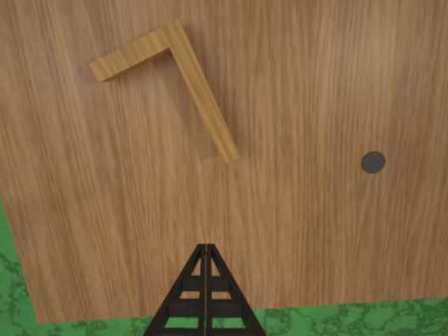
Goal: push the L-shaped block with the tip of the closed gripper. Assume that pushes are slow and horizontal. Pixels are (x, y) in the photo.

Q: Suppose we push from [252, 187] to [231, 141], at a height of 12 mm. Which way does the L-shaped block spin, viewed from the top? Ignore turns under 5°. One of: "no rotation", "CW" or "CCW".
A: no rotation
